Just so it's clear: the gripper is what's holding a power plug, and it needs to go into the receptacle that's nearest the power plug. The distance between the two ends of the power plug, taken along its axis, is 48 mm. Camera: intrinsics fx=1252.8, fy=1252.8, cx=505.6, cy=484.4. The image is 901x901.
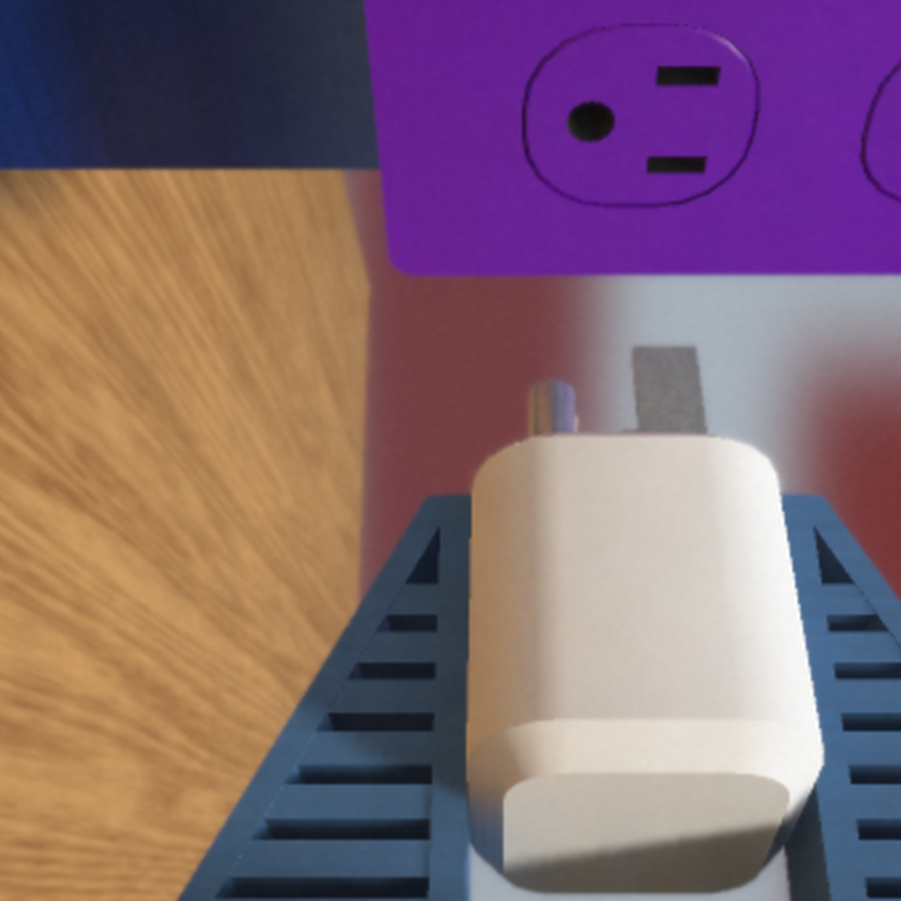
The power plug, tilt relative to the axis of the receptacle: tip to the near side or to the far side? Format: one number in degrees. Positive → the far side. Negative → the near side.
0
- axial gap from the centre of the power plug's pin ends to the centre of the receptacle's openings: 39.9 mm

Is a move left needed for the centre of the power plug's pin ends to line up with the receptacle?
no

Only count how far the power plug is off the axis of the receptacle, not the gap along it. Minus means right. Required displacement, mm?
-6.1 mm
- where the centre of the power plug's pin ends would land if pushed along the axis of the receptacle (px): (591, 152)
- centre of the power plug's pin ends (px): (608, 391)
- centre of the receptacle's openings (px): (639, 122)
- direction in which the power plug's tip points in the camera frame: [0.00, -0.79, 0.62]

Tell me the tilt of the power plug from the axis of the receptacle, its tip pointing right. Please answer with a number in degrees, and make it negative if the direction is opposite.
0
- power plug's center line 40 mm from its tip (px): (632, 743)

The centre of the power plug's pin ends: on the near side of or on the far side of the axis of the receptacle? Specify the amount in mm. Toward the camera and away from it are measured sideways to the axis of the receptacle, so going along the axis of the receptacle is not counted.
far side, 3.7 mm

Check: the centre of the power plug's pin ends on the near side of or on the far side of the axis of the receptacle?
far side
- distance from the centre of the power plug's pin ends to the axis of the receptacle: 7.1 mm
